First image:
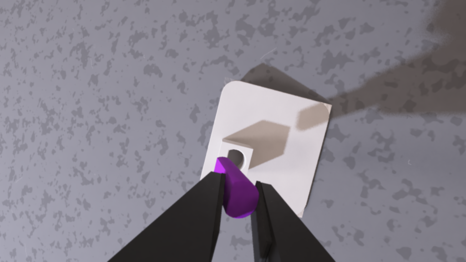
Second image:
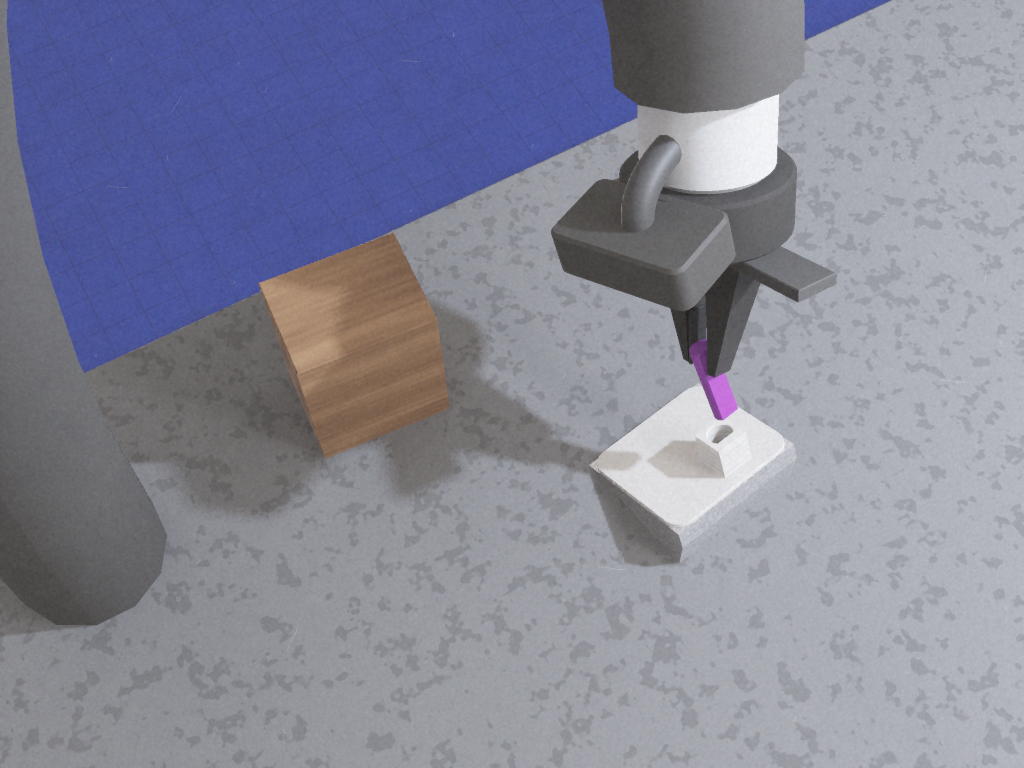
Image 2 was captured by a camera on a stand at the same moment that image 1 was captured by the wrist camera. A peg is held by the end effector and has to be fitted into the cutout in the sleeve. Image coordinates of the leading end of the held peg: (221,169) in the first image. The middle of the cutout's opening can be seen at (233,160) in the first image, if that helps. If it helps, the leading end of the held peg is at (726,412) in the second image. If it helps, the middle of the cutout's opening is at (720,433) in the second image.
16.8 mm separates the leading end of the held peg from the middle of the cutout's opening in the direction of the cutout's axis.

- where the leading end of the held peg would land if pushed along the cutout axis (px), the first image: (221,162)
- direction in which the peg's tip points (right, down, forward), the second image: [0.37, 0.76, 0.53]
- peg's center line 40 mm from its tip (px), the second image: (701,348)
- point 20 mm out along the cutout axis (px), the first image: (235,168)

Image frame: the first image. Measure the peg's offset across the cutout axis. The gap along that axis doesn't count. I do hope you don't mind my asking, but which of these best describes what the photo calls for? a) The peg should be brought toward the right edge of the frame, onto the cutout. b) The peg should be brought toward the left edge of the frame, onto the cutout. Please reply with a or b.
a

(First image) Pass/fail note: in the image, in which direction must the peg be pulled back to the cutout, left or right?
Right

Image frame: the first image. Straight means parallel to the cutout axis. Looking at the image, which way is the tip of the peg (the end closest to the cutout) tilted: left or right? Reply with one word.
left

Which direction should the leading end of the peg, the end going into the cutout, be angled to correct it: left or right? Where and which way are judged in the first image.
right
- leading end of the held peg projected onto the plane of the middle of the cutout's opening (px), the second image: (731,436)

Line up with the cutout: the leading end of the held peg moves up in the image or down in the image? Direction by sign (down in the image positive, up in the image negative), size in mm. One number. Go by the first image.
-0.7
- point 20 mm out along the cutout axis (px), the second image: (713,405)
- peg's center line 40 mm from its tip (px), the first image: (239,198)

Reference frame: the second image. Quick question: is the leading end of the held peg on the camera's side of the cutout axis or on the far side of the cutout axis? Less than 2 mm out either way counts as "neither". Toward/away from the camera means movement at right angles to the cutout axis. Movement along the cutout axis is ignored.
camera's side

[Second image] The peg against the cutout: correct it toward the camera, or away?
away
